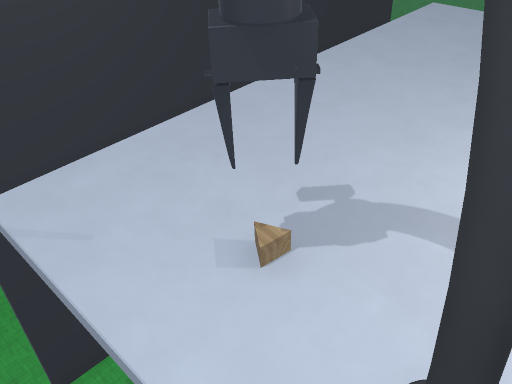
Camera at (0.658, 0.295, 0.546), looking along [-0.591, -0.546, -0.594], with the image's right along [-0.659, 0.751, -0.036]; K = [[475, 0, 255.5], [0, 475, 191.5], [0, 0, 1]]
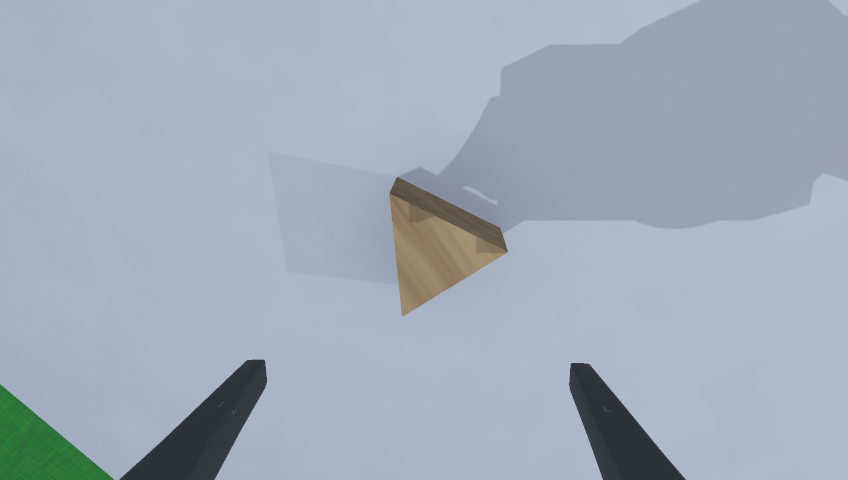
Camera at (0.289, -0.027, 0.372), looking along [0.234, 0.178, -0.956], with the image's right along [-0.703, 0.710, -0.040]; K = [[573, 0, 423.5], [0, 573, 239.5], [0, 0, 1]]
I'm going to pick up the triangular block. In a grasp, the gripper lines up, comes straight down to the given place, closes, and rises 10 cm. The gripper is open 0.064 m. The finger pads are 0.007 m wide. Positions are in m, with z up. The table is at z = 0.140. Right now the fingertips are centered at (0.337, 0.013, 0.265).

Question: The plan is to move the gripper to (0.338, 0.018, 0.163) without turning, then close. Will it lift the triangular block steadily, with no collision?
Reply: Yes

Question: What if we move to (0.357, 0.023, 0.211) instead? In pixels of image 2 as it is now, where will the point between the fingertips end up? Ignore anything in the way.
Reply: (405, 345)

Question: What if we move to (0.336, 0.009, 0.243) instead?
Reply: (412, 313)

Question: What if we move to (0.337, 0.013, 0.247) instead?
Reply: (420, 335)

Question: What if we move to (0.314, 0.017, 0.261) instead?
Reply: (507, 309)
